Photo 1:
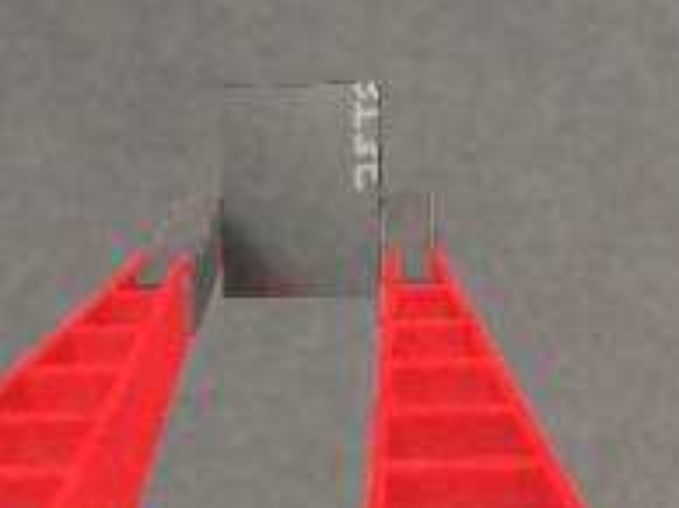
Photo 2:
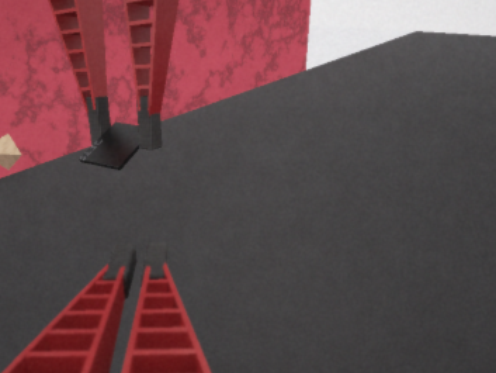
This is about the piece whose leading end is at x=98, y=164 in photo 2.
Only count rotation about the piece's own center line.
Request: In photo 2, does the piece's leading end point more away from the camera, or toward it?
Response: Toward

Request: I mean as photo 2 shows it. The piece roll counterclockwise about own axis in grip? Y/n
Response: No

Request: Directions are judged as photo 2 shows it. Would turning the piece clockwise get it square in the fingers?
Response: No
